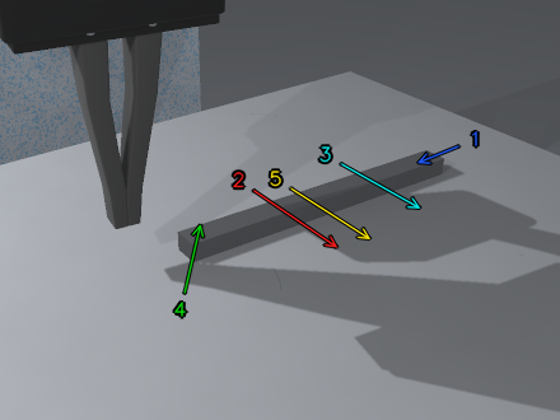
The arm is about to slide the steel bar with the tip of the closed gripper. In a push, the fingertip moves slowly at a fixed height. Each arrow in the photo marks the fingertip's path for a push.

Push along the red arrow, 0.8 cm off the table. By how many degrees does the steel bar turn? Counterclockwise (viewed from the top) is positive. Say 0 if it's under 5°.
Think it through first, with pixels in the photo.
The push goes from (253, 190) to (336, 246).
In the photo, it goes mostly right.
The center of mass is at (322, 200).
The push's line passes below the center of mass.
Pushing right, below the center of mass, turns it counterclockwise.
Answer: 35
